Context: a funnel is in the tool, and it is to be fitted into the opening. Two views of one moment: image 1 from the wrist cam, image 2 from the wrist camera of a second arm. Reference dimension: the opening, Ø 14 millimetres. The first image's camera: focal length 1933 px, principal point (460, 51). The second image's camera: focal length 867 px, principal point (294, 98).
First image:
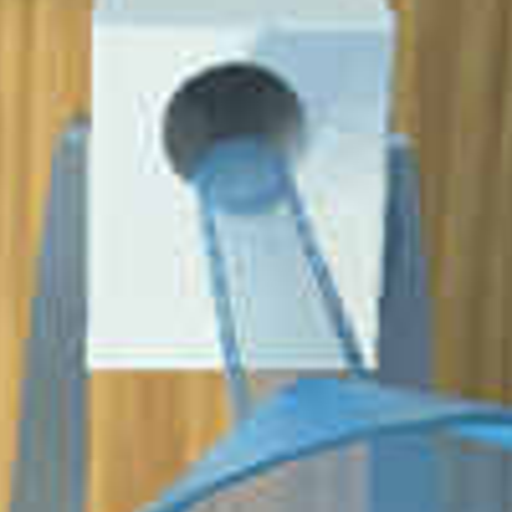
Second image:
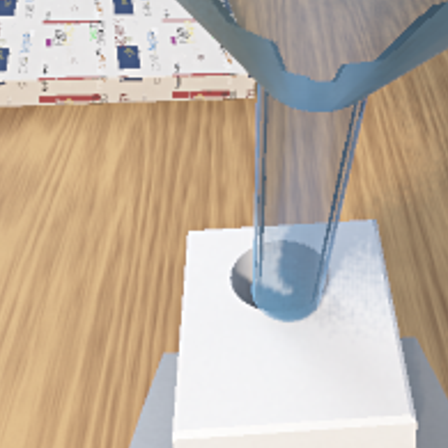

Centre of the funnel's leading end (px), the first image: (242, 180)
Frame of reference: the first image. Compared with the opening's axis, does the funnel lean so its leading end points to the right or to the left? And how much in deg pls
4° left
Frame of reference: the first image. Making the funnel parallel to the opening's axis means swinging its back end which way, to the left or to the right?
Left
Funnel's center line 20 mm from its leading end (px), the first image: (274, 298)
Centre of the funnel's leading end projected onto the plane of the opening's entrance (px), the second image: (287, 297)
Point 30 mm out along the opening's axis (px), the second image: (268, 95)
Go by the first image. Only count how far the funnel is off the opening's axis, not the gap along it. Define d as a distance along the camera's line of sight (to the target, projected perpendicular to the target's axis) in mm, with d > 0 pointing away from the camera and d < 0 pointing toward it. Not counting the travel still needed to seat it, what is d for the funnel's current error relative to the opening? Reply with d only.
4.6
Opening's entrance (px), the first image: (234, 132)
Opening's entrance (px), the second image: (280, 274)
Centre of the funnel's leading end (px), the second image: (286, 291)
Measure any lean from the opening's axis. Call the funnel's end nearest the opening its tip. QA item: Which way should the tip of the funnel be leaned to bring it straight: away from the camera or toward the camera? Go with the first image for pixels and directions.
The tip should be leaned 11° away from the camera.
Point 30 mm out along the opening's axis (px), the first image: (249, 251)
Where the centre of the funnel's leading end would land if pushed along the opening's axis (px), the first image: (241, 176)
